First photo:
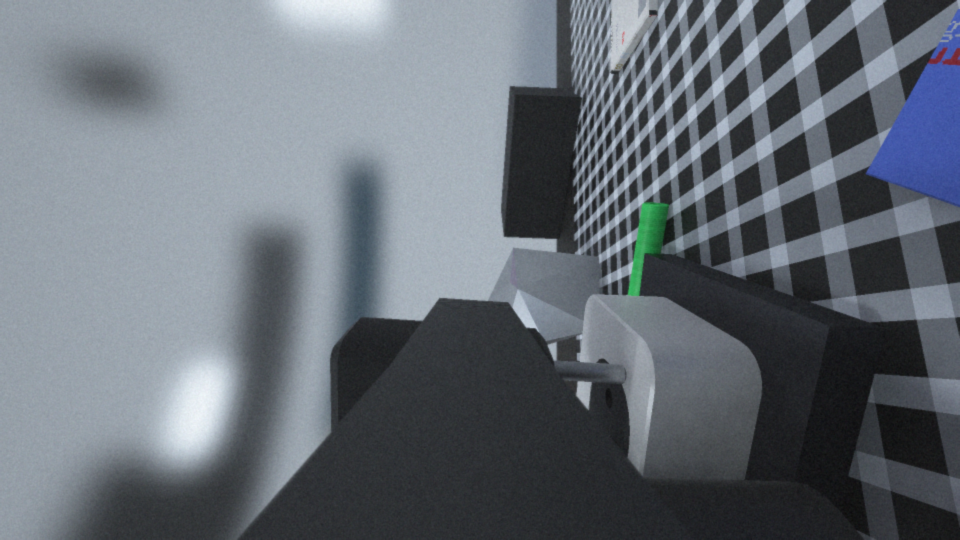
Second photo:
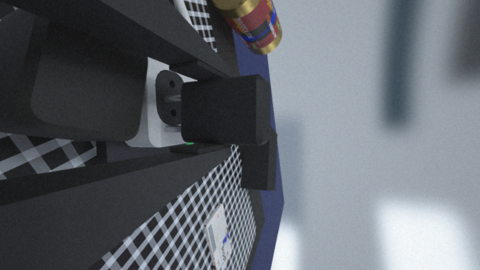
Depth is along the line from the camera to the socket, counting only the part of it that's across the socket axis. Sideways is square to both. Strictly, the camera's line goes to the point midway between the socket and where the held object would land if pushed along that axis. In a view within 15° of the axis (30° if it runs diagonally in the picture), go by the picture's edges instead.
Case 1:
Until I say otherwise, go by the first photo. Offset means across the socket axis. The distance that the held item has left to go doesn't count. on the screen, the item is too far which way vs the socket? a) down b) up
b
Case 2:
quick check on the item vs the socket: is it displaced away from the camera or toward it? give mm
toward the camera, 12.0 mm
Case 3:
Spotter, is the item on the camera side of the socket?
Yes
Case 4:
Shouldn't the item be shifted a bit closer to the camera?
No
